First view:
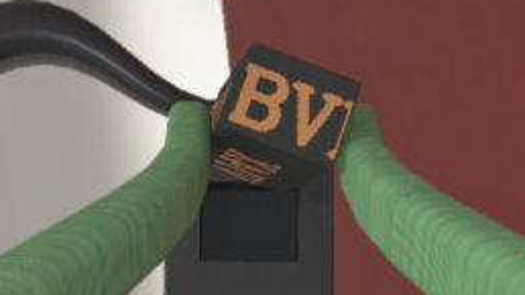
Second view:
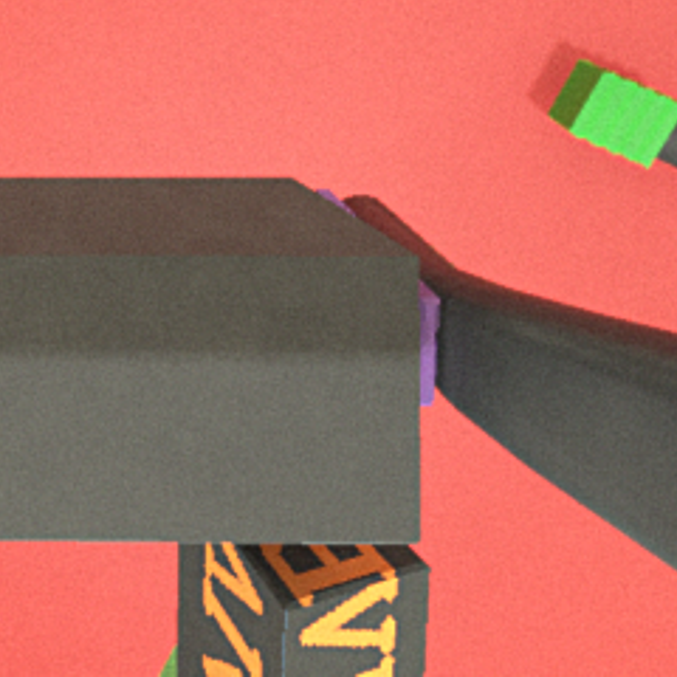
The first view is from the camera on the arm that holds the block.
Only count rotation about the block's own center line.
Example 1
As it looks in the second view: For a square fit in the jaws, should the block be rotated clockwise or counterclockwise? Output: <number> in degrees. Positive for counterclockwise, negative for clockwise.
-19
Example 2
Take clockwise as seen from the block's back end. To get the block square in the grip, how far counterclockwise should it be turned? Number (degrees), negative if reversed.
19
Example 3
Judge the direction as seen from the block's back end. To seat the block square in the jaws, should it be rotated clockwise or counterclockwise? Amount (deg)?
counterclockwise, 19°
